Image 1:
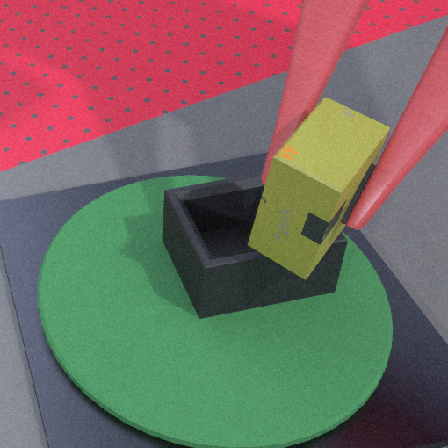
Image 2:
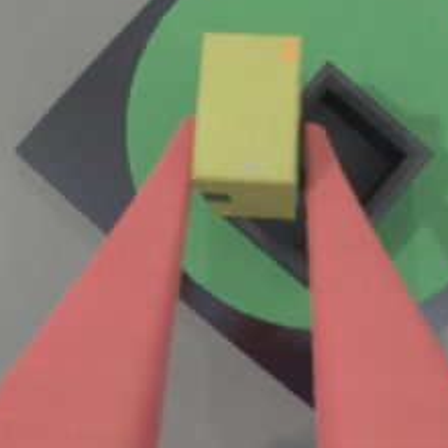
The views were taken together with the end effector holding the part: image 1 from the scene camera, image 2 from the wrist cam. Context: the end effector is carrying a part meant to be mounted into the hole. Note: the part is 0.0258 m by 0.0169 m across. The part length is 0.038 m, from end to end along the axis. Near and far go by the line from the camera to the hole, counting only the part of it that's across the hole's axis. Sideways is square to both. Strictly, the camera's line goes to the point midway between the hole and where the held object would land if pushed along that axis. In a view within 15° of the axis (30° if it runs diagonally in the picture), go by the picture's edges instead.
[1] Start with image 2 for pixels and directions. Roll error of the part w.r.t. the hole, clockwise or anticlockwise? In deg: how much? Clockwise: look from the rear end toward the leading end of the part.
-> 37° anticlockwise
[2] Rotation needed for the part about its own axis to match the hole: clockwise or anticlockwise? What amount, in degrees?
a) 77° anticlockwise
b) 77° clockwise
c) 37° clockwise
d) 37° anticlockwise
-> c
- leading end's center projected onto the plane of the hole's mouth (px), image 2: [257, 159]
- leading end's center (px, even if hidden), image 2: [258, 157]
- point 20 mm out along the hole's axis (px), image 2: [341, 165]
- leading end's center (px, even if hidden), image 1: [299, 232]
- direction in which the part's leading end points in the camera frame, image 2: [0.00, 0.22, 0.97]
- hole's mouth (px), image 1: [251, 213]
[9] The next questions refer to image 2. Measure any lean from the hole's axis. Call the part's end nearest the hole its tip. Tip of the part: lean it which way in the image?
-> Left
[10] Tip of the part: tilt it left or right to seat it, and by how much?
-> Left by 7°
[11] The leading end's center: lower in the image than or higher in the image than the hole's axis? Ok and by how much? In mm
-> 3 mm higher
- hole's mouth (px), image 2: [324, 174]
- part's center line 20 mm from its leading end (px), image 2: [253, 133]
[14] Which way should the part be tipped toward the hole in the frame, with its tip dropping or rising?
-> rising
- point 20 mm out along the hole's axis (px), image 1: [259, 160]
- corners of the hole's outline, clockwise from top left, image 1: [182, 196], [286, 176], [326, 231], [213, 253]
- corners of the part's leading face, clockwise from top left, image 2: [225, 100], [297, 104], [292, 216], [217, 213]
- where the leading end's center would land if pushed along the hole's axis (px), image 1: [297, 241]
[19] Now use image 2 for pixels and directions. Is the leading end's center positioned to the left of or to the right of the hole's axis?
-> left
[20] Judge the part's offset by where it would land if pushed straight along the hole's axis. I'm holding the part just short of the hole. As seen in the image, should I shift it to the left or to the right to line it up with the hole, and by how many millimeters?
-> To the right, 15 mm
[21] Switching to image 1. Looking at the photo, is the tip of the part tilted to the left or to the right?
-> To the left.
